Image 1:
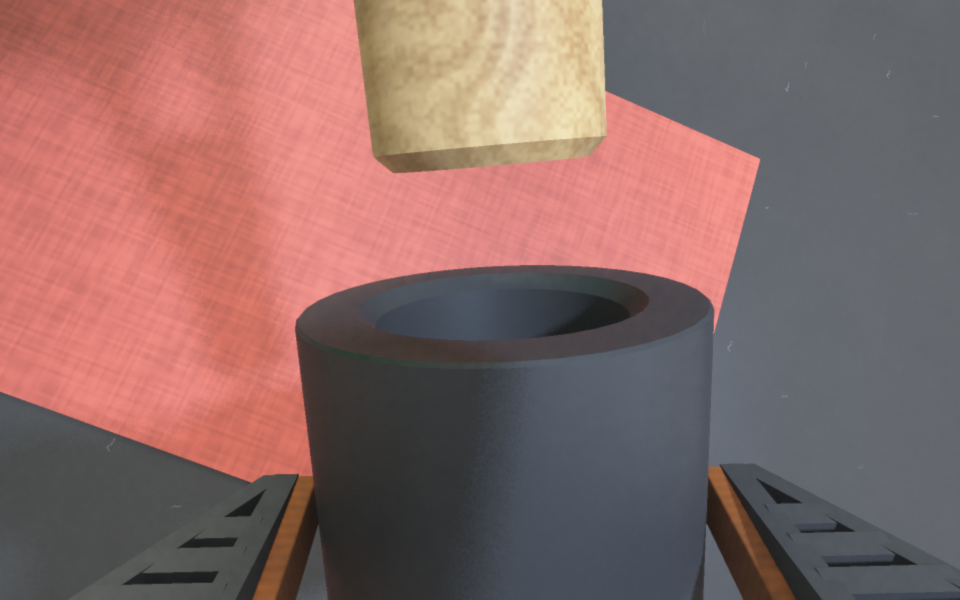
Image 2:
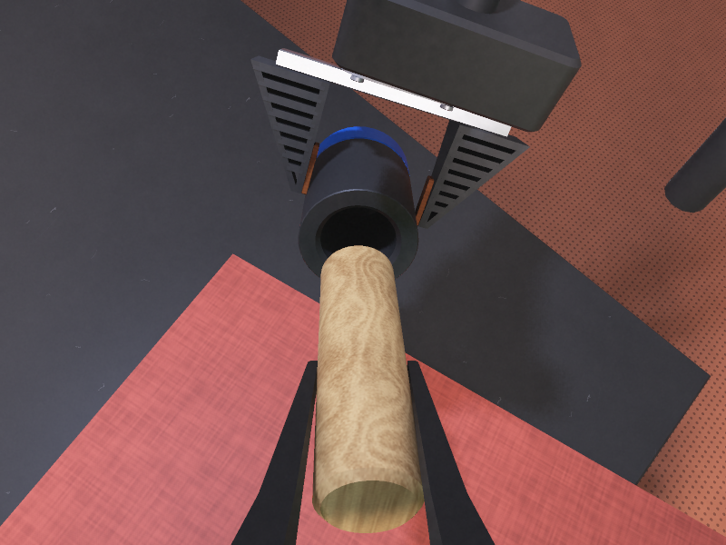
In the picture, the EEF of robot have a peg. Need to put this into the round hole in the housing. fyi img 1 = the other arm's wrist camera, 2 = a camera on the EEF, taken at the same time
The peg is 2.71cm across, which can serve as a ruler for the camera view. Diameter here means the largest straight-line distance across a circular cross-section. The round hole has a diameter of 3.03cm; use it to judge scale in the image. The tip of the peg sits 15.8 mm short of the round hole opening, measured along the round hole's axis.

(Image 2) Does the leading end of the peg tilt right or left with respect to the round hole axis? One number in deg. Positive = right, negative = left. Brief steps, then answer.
Leading end at (357, 272)
50 mm back along its center line: (362, 372)
If it were straight, that would be at (355, 372)
The difference has a component of 6.5 px right
At about 3.33 px/mm, that's 6.5 / 3.33 = 2.0 mm
Its rear end leans asin(2.0 / 50) = 2° that way, so its leading end points left
Final answer: -2
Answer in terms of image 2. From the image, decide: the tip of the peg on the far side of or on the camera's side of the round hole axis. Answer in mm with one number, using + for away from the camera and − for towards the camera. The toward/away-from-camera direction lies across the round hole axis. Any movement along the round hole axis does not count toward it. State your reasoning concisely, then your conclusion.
Image 2: leading end at (357, 272), round hole at (358, 243)
Image 1: leading end at (490, 164), round hole at (501, 298)
Let g be the gap along the axis, d the offset away from image 2's camera, and s the offset to the right in image 2
s ≈ -0.3 mm
In image 2 it looks 11.0 mm out along the axis: 0.56 g + 0.83 d = 11.0
In image 1 it looks 16.0 mm out along the axis: 0.98 g + 0.21 d - 0.07 s = 16.0
Solving: g = 15.7 mm, d = 2.6 mm
Final answer: +2.6
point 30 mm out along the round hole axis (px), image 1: (489, 30)
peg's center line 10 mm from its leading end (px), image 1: (483, 75)
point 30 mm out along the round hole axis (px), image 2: (357, 290)
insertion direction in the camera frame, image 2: [0.00, -0.60, 0.80]
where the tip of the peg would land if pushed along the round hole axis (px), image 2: (357, 248)
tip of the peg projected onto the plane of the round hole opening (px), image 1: (496, 294)
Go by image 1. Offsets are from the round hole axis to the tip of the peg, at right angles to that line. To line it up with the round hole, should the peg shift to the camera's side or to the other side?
the camera's side
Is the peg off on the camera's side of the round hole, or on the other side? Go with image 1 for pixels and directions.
the other side
